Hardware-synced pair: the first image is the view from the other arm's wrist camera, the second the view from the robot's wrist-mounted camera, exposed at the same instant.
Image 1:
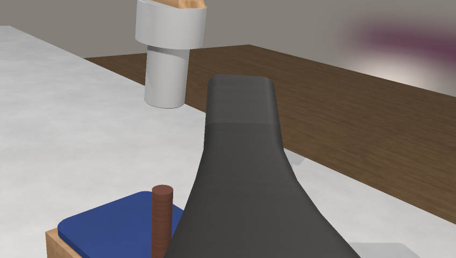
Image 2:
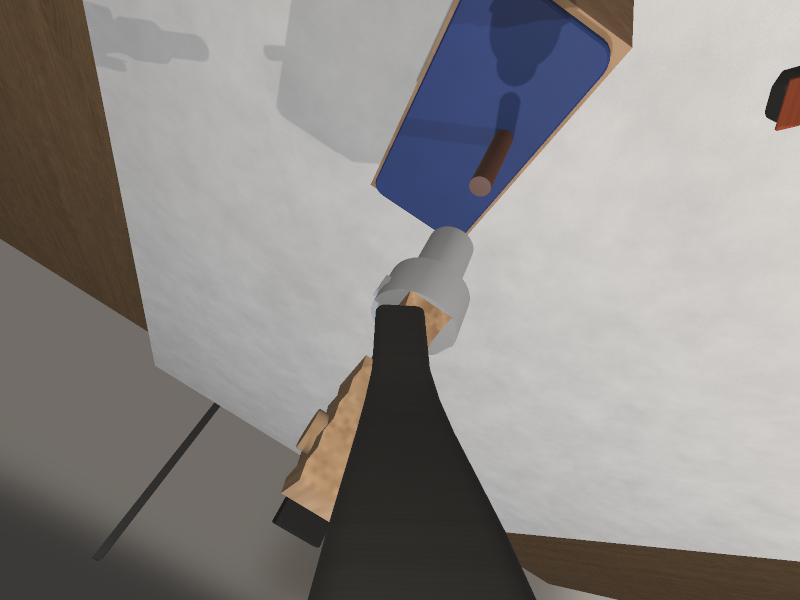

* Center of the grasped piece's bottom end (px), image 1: (164, 101)
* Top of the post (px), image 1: (162, 189)
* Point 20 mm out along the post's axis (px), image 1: (163, 142)
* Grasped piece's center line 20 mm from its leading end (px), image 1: (168, 47)
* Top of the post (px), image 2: (479, 186)
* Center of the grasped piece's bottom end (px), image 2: (450, 245)
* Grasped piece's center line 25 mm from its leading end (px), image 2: (425, 297)
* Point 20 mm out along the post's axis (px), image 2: (465, 216)
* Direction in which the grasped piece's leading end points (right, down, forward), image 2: [0.38, -0.65, 0.66]
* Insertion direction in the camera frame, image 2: [0.39, -0.69, 0.60]
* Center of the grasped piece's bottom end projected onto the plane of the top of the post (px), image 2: (479, 187)
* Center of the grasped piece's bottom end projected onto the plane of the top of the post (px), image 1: (162, 189)
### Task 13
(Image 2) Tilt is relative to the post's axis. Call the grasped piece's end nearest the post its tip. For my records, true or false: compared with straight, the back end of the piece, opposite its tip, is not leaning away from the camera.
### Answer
True
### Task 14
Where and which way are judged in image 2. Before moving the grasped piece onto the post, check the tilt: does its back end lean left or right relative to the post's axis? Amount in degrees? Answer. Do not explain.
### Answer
0 degrees
